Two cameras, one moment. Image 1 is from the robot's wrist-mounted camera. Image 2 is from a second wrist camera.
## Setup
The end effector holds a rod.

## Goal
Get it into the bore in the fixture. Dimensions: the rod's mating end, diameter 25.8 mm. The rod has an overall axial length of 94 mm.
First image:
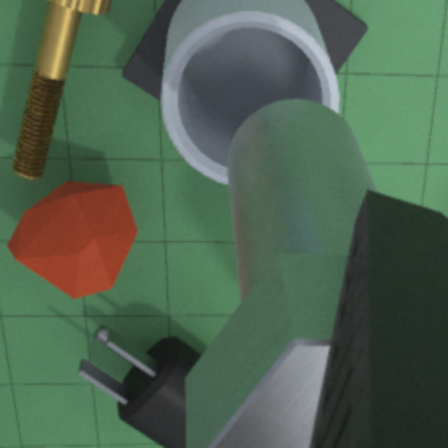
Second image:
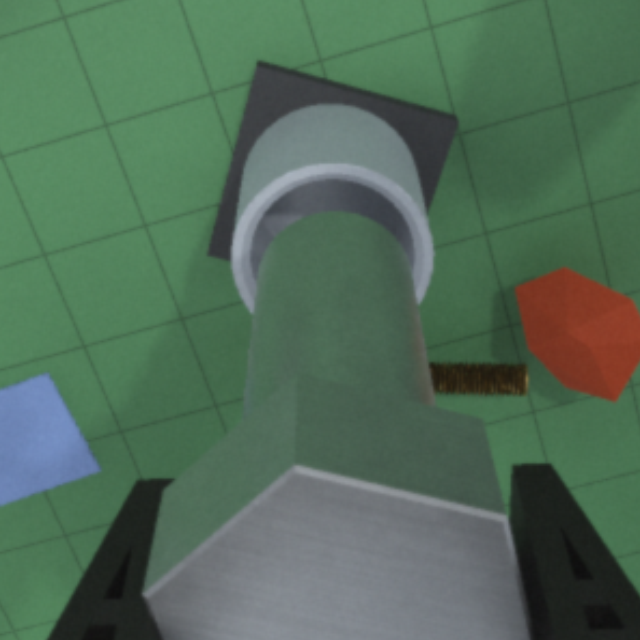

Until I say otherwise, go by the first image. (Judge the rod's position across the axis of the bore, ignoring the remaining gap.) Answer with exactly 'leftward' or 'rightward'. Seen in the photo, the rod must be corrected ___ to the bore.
leftward
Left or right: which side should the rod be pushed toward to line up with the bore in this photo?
left
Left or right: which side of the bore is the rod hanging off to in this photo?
right
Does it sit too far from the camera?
Yes.
